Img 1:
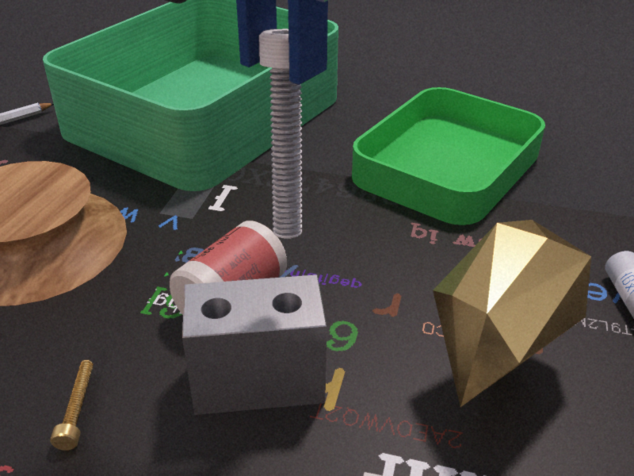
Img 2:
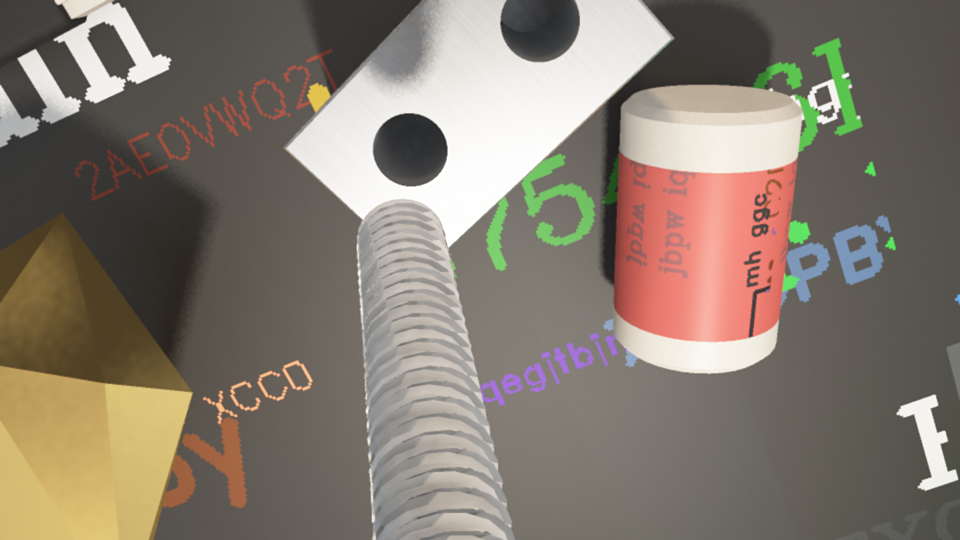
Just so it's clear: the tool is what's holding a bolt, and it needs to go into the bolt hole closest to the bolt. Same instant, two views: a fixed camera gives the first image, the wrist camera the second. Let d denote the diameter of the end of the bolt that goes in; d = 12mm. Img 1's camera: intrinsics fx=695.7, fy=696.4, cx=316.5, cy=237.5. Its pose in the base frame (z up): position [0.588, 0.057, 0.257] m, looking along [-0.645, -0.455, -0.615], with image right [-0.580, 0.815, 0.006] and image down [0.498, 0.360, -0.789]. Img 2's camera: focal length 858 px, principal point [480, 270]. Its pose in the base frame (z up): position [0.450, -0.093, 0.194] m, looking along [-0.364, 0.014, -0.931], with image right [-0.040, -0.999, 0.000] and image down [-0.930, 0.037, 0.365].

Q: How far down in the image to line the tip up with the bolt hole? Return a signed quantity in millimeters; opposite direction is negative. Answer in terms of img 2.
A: -3.1
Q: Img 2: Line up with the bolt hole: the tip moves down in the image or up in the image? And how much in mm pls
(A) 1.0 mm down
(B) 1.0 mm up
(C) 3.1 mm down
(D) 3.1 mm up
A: D
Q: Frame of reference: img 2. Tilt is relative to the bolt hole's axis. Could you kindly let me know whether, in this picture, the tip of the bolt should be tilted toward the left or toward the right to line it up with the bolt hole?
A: The tip should be tilted toward the right.
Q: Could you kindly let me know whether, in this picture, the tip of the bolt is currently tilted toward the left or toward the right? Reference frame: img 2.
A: The tip is tilted toward the left.
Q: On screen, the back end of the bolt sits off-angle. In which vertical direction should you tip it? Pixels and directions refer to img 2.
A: Up
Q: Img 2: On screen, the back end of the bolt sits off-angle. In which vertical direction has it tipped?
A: Down
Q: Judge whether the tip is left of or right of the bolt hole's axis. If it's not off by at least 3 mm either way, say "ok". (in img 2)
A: ok
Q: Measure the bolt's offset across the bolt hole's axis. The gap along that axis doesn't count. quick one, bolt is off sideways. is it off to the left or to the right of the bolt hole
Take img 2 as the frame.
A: to the right
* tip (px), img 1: [287, 232]
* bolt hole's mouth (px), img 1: [287, 302]
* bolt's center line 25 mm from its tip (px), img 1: [286, 174]
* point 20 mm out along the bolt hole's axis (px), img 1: [286, 267]
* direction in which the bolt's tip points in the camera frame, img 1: [-0.01, 0.91, 0.41]
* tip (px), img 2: [401, 235]
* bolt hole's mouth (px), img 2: [410, 150]
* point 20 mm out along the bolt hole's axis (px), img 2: [400, 182]
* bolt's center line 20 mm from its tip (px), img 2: [413, 322]
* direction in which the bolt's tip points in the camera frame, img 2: [-0.15, -0.53, 0.83]
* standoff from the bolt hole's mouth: 35.5 mm
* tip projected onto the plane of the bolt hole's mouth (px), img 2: [418, 168]
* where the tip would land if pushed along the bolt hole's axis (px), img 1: [289, 297]
